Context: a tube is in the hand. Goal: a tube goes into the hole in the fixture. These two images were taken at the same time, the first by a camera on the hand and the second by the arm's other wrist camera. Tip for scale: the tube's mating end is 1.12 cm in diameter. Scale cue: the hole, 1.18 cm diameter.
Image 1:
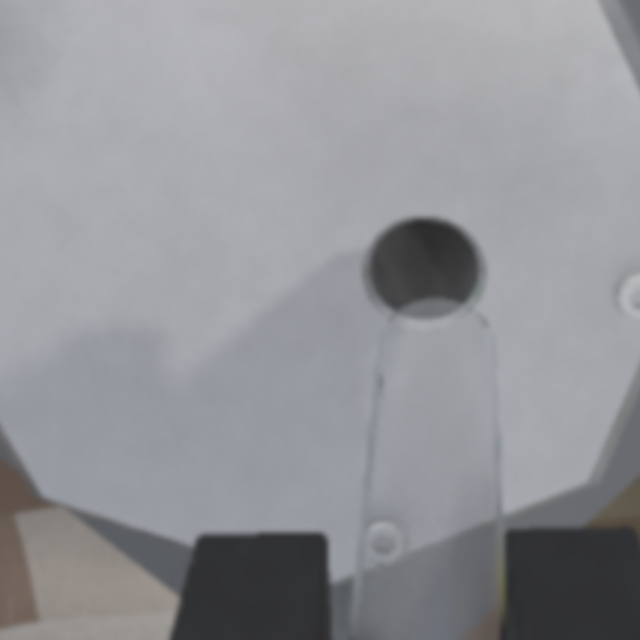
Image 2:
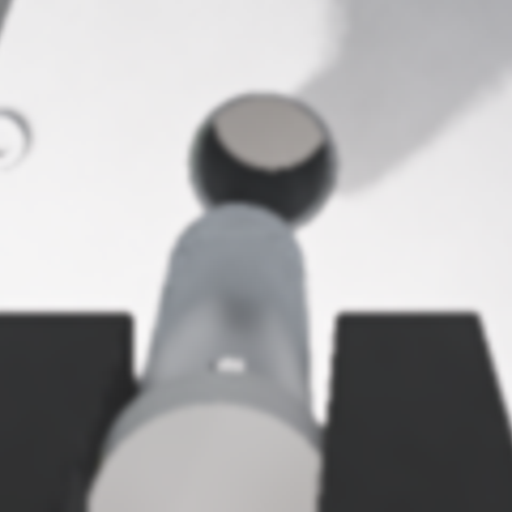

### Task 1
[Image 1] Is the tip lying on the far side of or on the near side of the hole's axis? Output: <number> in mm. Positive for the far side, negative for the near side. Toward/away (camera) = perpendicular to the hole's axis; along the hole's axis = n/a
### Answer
-3.9

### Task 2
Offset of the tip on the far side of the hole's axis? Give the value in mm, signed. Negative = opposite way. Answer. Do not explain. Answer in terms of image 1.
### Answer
-3.9

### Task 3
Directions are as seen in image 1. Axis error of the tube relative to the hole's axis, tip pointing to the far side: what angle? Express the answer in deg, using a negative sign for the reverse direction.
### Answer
-2

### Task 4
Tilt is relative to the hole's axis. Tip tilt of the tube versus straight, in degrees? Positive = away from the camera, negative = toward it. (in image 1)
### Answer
-2°

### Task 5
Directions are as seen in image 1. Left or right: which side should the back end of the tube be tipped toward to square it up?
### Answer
Right

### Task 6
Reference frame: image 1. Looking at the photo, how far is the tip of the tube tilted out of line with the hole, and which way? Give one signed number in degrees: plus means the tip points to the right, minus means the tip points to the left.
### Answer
2°

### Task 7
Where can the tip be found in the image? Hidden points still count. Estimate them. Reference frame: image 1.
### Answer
(437, 347)

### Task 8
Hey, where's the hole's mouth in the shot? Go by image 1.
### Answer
(424, 273)

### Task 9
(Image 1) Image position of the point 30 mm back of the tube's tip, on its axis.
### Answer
(430, 557)

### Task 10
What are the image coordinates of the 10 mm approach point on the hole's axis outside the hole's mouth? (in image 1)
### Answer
(424, 319)

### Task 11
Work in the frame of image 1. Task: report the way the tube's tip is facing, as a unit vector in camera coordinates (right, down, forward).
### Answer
[0.07, -0.29, 0.95]

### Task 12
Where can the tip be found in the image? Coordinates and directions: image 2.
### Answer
(236, 272)

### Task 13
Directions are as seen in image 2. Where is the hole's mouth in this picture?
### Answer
(262, 165)

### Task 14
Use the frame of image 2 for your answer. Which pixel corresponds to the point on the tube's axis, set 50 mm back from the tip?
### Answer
(220, 460)

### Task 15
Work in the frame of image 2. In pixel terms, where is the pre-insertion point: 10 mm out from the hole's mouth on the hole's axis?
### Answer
(258, 189)

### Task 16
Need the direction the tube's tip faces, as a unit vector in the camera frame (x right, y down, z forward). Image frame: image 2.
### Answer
[-0.05, -0.12, 0.99]

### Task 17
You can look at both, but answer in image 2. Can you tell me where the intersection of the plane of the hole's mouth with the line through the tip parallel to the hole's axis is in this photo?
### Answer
(248, 209)

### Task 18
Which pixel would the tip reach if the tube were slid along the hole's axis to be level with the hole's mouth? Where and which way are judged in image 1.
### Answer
(435, 239)

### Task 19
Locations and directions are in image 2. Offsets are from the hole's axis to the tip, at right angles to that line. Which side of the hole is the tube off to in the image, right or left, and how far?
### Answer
Left, 1.3 mm

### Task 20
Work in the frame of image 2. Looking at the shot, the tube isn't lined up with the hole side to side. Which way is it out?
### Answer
Left

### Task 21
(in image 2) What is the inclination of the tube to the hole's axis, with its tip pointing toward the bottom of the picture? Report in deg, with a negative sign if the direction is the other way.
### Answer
+2

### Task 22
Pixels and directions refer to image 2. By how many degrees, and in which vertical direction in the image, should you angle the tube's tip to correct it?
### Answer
2° up
